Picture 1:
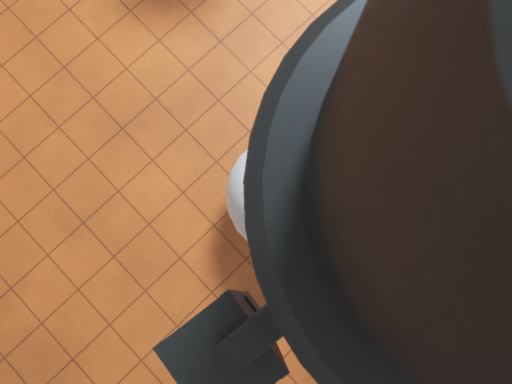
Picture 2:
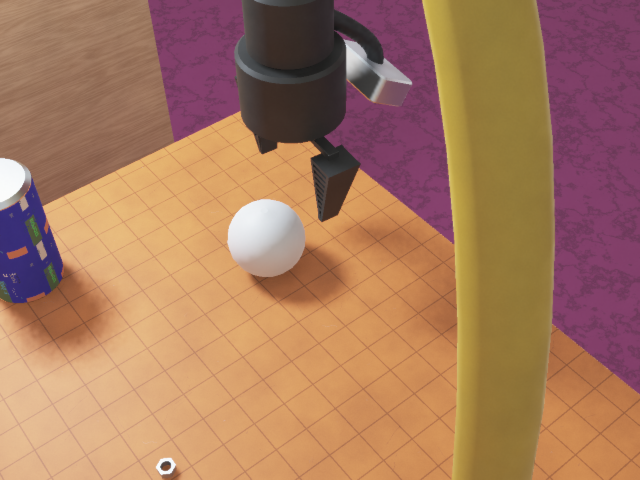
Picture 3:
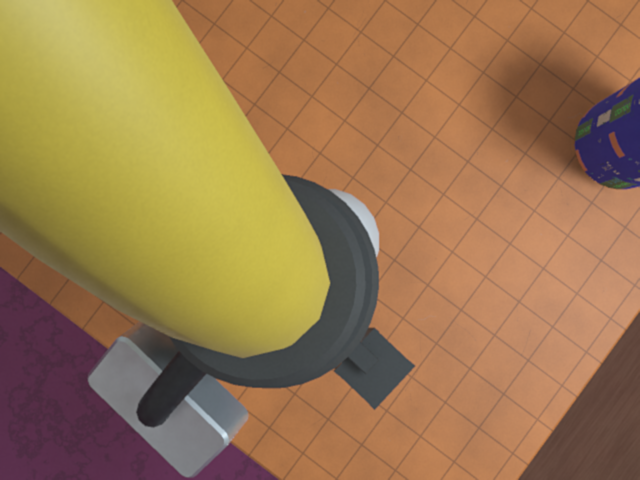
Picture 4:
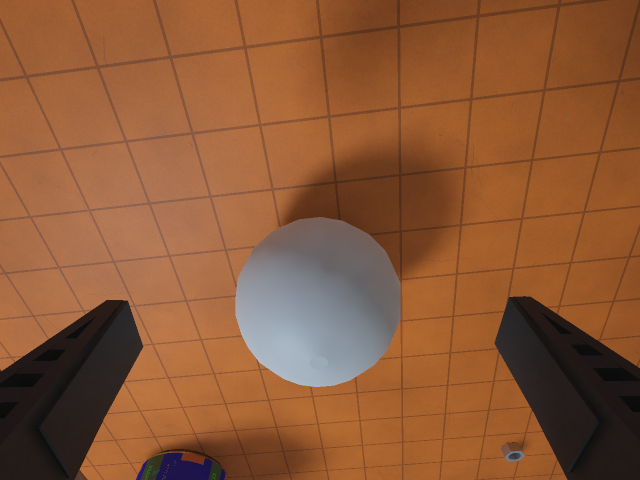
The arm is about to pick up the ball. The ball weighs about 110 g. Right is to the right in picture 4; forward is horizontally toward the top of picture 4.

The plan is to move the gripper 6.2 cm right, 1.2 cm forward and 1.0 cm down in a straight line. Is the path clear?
Yes.
